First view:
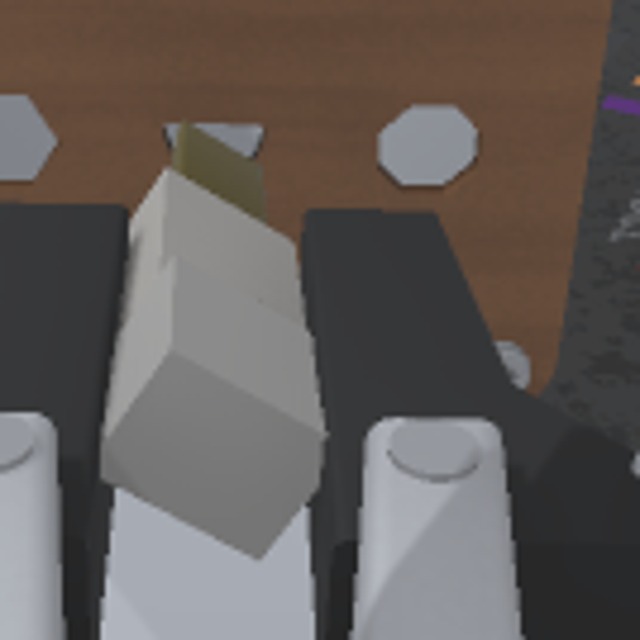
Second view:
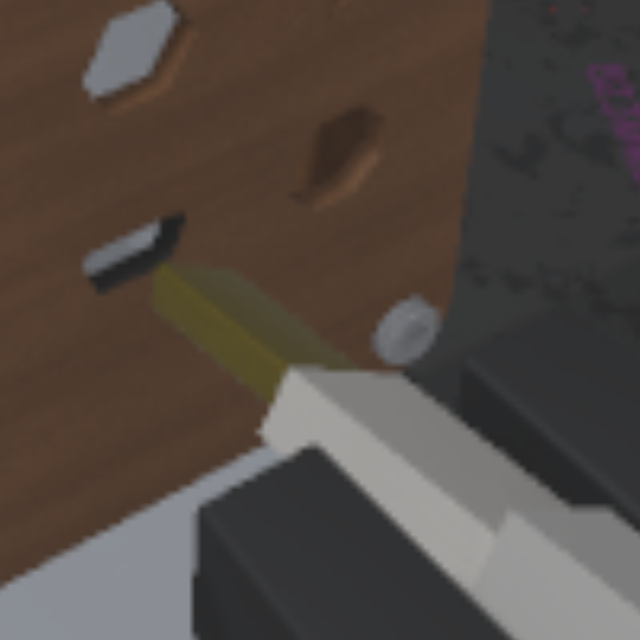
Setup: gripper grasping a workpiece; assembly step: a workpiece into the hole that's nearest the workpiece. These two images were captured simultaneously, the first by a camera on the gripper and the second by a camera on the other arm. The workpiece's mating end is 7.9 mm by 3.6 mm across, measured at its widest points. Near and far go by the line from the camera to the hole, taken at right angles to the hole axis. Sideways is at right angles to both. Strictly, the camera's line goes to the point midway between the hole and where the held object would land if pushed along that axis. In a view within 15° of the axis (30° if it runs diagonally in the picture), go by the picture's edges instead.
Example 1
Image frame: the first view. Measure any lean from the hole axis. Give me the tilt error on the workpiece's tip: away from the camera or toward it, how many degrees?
Away from the camera, 6°
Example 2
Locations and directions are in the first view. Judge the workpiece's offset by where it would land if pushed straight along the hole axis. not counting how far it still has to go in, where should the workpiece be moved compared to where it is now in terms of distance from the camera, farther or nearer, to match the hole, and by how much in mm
farther, 2.1 mm
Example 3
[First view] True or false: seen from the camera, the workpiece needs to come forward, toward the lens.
False
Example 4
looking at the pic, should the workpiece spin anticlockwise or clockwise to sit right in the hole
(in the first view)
anticlockwise
